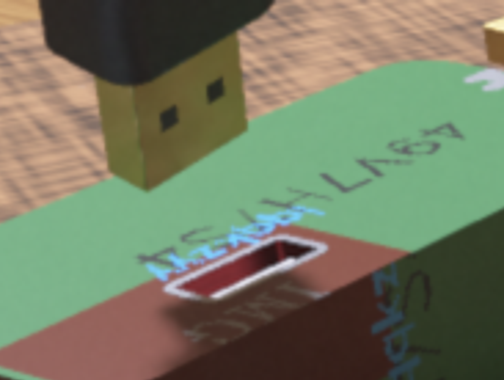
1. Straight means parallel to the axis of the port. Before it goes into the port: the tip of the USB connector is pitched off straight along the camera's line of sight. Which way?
Away from the lens
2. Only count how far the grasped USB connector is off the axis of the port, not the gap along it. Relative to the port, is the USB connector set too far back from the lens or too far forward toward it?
Too far back from the lens, 2 mm.
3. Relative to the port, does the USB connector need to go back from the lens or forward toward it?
Forward toward the lens, 2 mm.
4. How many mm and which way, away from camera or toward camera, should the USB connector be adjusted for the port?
2 mm toward the camera.
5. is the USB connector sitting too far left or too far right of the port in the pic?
too far left
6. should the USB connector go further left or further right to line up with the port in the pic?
further right
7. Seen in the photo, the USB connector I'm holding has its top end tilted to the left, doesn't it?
No
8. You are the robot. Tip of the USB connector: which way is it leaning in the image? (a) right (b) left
b
